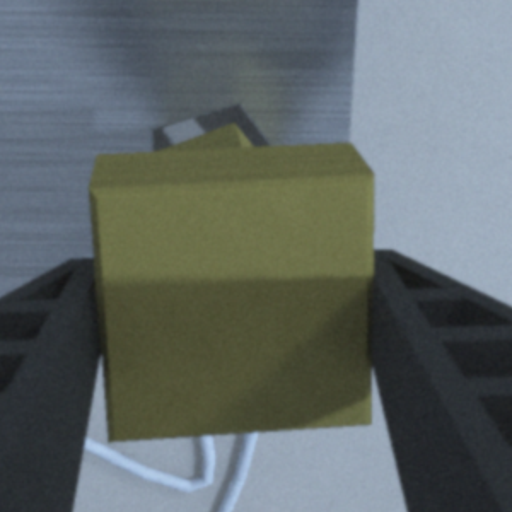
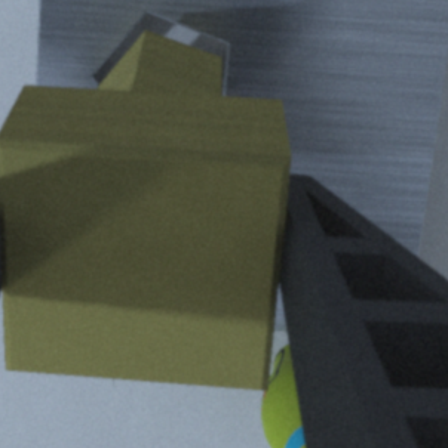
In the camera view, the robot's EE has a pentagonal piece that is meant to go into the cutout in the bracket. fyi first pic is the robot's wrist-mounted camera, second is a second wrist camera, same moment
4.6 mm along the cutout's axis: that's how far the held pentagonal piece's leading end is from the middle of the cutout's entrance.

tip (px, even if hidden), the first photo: (214, 185)
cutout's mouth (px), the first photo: (214, 173)
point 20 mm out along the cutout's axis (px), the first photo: (213, 224)
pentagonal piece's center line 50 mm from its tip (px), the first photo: (235, 300)
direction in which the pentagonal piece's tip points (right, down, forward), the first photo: [-0.08, -0.29, 0.96]
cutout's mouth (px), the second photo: (164, 82)
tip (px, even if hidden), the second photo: (165, 87)
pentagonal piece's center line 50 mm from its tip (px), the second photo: (141, 253)
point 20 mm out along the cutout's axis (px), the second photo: (165, 115)
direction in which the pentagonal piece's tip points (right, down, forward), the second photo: [0.08, -0.35, 0.93]
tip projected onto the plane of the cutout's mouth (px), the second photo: (165, 80)
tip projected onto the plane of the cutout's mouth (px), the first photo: (214, 174)

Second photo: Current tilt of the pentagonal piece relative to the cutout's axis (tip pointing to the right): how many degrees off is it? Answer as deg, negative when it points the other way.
4

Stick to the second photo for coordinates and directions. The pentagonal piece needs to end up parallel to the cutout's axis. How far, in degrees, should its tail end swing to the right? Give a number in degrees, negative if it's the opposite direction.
4

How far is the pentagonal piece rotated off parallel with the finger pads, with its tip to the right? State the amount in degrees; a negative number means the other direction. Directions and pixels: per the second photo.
3

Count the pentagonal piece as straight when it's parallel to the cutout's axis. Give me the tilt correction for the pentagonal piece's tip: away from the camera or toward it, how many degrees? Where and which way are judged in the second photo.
Away from the camera, 8°

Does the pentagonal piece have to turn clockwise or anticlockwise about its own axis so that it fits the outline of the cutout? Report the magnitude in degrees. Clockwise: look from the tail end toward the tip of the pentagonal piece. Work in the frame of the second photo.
clockwise, 2 deg

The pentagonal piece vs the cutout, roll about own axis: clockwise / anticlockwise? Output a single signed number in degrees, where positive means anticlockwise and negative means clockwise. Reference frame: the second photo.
2

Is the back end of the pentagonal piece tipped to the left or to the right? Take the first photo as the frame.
right
